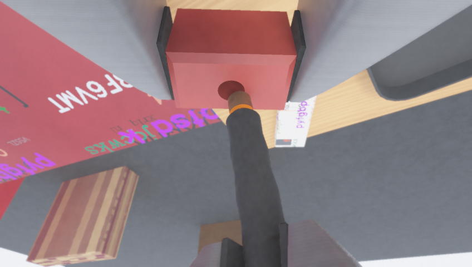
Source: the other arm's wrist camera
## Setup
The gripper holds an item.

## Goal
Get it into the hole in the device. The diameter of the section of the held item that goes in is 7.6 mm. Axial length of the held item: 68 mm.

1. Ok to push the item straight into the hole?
No. Swing the item's back end 7 degrees left and 3 degrees away from the camera, pivoting on its leading end. Move the item 2.5 mm left and 3.2 mm towards the camera. Then push it straight in.
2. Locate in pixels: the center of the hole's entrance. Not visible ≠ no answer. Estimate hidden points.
(231, 91)
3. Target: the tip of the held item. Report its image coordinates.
(239, 99)
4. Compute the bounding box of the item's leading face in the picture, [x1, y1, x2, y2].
[227, 90, 250, 108]
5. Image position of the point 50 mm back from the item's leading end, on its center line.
(269, 257)
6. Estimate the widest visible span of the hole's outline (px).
27 px
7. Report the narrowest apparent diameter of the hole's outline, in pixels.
20 px
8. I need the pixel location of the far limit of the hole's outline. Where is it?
(231, 100)
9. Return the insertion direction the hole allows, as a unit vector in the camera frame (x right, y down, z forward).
[0.00, -0.77, 0.63]
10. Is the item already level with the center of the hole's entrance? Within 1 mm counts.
Yes
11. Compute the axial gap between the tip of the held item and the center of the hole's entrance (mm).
0.6 mm
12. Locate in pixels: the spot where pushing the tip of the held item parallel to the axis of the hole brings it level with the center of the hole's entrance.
(239, 98)
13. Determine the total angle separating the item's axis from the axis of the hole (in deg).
8 degrees
